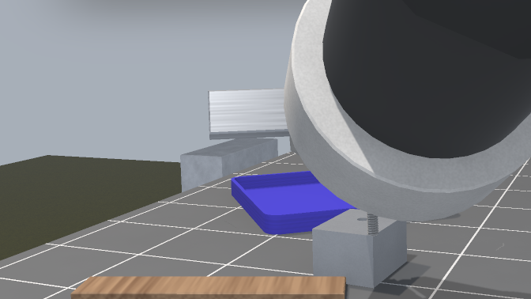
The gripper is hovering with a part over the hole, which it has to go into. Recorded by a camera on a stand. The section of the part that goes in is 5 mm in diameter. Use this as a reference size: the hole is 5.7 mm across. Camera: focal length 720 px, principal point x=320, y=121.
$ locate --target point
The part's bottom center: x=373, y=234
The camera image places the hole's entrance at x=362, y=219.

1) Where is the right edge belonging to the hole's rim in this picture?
x=368, y=219
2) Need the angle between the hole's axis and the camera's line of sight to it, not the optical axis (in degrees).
75
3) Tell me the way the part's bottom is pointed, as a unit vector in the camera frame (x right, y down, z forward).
[0.06, 0.97, 0.25]
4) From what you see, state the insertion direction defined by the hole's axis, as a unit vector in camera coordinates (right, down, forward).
[0.02, 0.99, 0.12]
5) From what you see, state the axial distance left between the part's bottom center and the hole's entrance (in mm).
4
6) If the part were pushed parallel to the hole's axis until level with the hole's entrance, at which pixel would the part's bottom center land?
x=373, y=243
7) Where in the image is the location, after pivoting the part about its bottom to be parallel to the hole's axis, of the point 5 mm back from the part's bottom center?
x=372, y=223
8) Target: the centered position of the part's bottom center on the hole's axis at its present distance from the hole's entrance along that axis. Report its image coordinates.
x=362, y=211
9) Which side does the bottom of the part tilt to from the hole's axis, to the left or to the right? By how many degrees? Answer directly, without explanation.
1° right
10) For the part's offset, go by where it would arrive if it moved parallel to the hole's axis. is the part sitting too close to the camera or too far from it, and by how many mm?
too close to the camera, 41 mm
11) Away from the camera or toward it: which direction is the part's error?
Toward the camera.
